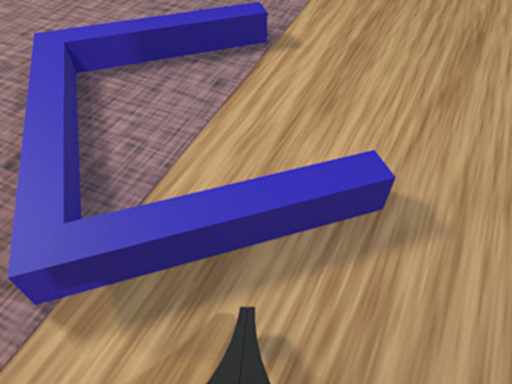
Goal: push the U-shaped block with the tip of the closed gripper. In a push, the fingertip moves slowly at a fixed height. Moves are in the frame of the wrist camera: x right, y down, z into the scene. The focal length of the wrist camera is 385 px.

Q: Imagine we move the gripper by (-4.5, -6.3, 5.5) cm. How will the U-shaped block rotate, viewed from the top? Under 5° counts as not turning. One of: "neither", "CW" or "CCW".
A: neither

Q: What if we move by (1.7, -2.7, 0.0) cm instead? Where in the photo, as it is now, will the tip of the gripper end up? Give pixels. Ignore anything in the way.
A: (299, 235)
